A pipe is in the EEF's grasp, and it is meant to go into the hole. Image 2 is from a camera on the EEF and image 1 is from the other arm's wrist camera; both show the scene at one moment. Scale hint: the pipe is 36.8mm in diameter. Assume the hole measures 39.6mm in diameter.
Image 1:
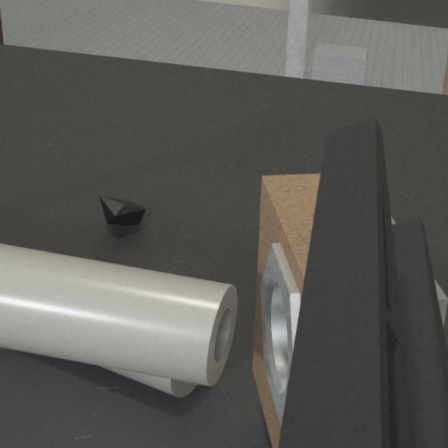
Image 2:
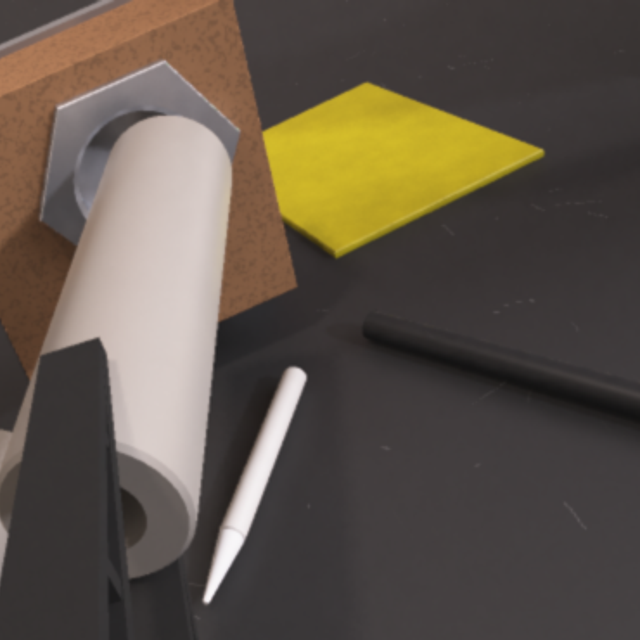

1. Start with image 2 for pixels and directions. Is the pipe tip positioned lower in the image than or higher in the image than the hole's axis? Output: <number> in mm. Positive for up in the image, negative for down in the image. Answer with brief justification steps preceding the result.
Leading end at [168, 176], hole at [141, 176]
Gap along the axis ≈ 20.7 mm
Pushed straight in, it lands at [147, 155]
Its miss has a component of 20.3 px up in the image
Scale that way ≈ 3.16 px/mm
Offset = 20.3 / 3.16 = 6.4 mm
So: 6.4

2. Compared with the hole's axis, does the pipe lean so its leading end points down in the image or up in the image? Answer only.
up

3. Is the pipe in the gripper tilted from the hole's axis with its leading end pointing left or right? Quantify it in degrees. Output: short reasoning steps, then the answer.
Leading end at [168, 176]
50 mm back along its center line: [148, 265]
If it were straight, that would be at [233, 242]
The difference has a component of 77.4 px left
At about 3.82 px/mm, that's 77.4 / 3.82 = 20.3 mm
Its back end leans asin(20.3 / 50) = 24° that way, so its leading end points right
So: 24° right
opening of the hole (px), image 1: [275, 334]
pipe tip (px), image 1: [222, 334]
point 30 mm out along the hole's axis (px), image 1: [195, 343]
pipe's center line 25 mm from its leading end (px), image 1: [156, 322]
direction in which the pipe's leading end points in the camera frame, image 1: [0.98, 0.16, -0.07]
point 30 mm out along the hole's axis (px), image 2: [171, 209]
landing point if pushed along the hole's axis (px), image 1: [278, 329]

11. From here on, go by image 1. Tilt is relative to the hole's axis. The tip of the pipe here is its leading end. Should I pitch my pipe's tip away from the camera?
Yes.

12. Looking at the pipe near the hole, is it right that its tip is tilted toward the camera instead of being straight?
Yes

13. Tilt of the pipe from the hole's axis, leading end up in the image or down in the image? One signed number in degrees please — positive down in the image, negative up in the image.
16

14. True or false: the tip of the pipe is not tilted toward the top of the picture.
True

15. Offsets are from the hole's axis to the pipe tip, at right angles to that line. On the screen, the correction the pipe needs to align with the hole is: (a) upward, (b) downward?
(b) downward

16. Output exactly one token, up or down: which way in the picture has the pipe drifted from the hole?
up
